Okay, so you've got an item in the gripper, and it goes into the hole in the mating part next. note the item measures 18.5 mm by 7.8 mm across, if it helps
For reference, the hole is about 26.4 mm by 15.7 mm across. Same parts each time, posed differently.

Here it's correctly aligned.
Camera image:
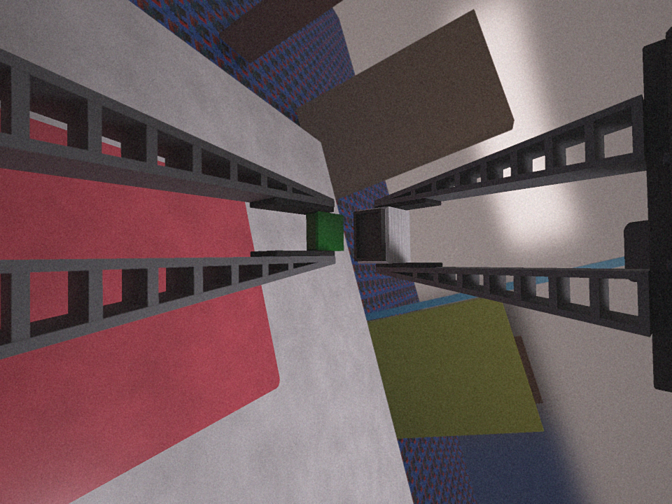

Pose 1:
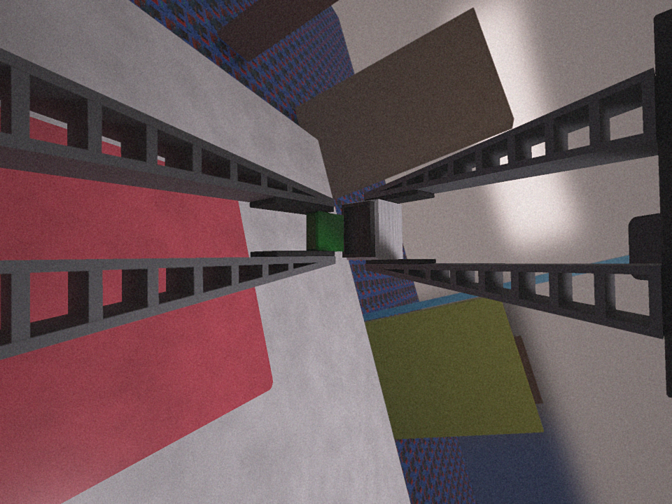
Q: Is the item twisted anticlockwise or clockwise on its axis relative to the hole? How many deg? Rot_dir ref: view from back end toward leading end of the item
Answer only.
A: 0°
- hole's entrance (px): (355, 230)
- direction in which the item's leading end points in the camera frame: [0.63, 0.02, 0.77]

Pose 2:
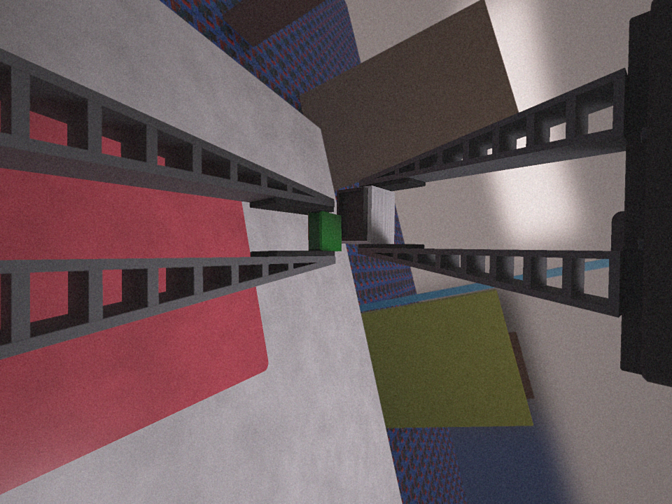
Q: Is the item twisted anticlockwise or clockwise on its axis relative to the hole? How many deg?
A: anticlockwise, 2°
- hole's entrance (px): (349, 214)
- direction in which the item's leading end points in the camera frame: [0.49, 0.01, 0.87]

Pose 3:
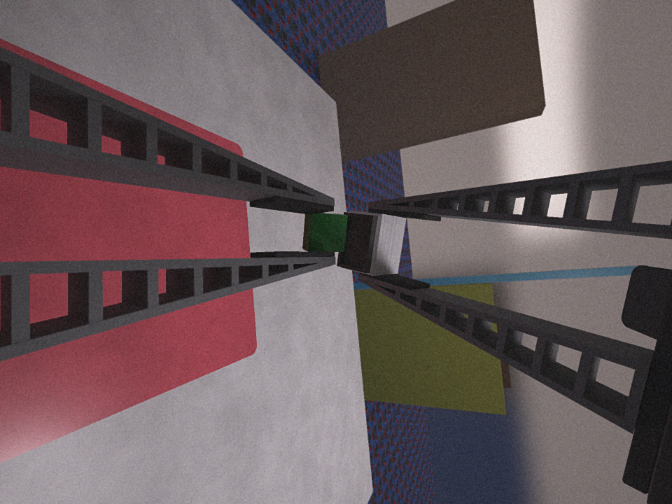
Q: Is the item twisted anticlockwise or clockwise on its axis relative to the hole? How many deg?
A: clockwise, 1°
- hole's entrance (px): (354, 241)
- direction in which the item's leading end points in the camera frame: [0.83, -0.01, 0.55]

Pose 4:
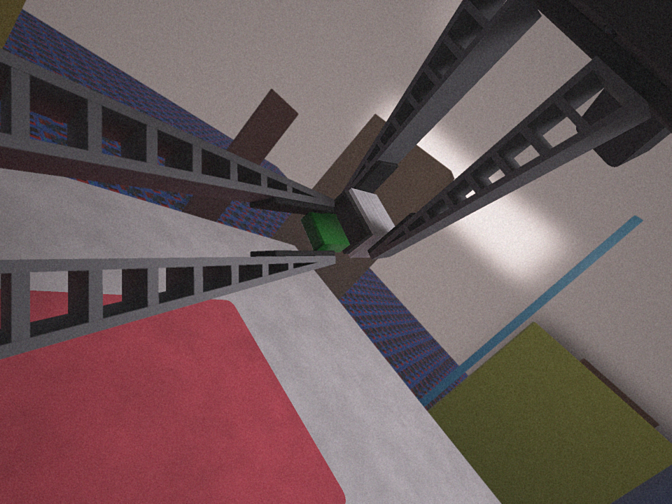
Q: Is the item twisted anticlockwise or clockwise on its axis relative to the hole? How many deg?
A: clockwise, 2°
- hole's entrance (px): (344, 222)
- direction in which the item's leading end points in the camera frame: [0.63, 0.00, 0.77]

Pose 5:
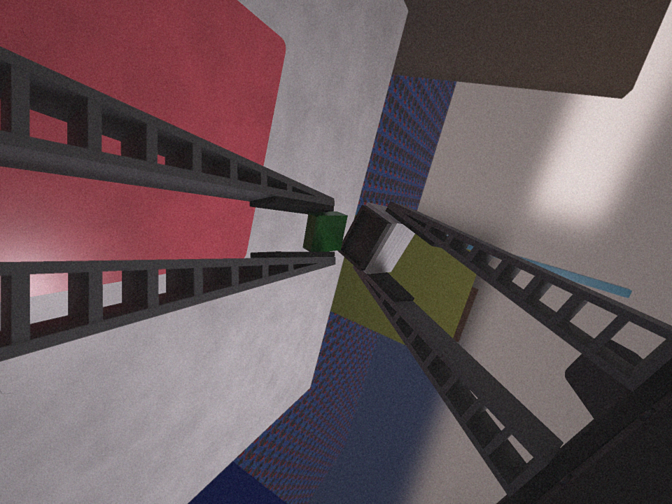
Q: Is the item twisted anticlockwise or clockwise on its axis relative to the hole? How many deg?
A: anticlockwise, 15°
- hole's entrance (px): (360, 237)
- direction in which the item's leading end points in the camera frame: [0.70, -0.09, 0.71]

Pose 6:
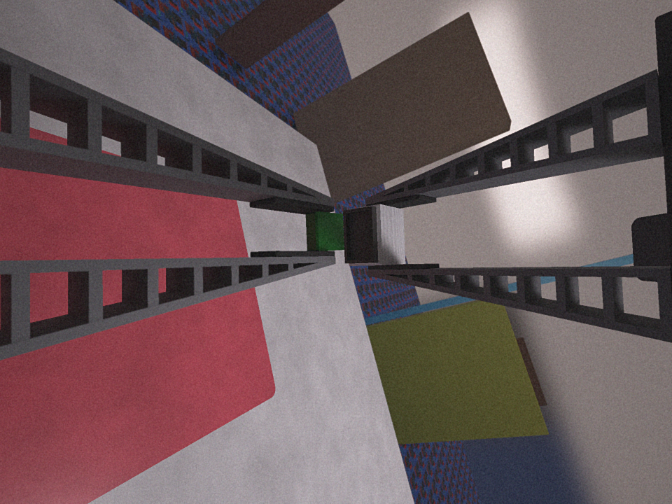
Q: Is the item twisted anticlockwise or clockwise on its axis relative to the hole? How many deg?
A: clockwise, 1°
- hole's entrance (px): (357, 235)
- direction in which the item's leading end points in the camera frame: [0.63, -0.03, 0.77]
